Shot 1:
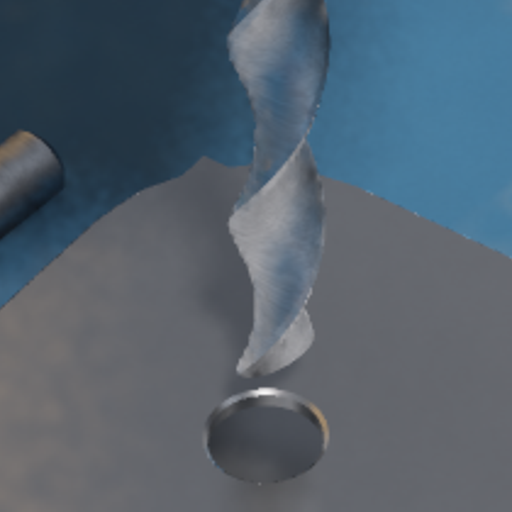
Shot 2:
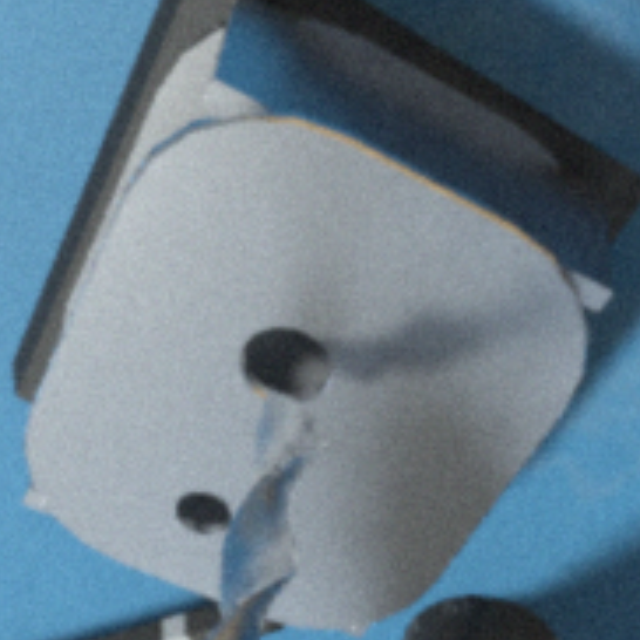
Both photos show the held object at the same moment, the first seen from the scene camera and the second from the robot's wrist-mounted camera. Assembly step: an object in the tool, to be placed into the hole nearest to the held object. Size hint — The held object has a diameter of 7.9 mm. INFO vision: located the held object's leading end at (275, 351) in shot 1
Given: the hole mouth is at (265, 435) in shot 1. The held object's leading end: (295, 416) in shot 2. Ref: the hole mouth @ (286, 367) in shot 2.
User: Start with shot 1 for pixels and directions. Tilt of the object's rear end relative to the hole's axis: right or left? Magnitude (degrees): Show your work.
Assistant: Leading end at (275, 351)
30 mm back along its center line: (278, 94)
If it were straight, that would be at (282, 81)
The difference has a component of 3.8 px left
At about 12.92 px/mm, that's 3.8 / 12.92 = 0.3 mm
Its rear end leans asin(0.3 / 30) = 1° that way, so its leading end points right
Final answer: 1° left

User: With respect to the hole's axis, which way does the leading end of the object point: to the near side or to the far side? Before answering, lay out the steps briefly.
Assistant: If it were straight, the object would be seen about 44° from end-on
It's seen about 41° from end-on
Its rear end leans 44 - 41 = 3° to the near side, so its leading end points to the far side
Final answer: far side

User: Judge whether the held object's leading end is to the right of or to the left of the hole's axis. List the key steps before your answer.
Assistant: Leading end at (275, 351), hole at (265, 435)
Gap along the axis ≈ 8.3 mm
Pushed straight in, it lands at (274, 419)
Its miss has a component of 8.2 px right
Scale that way ≈ 11.74 px/mm
Offset = 8.2 / 11.74 = 0.7 mm
Final answer: right

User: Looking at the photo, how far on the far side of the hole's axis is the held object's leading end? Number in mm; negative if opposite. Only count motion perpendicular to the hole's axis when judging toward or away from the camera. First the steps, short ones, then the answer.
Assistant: Shot 1: leading end at (275, 351), hole at (265, 435)
Shot 2: leading end at (295, 416), hole at (286, 367)
Let g be the gap along the axis, d the offset away from shot 1's camera, and s the offset to the right in shot 1
s ≈ 0.7 mm
In shot 1 it looks 6.9 mm out along the axis: 0.67 g + 0.74 d = 6.9
In shot 2 it looks 1.9 mm across the axis (right is positive): 0.95 d + 0.31 s = 1.9
Solving: g = 8.3 mm, d = 1.8 mm
Final answer: 1.8
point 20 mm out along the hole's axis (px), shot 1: (269, 266)
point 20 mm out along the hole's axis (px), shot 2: (266, 479)
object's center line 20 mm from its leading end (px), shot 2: (266, 535)
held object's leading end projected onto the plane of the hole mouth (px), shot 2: (302, 371)
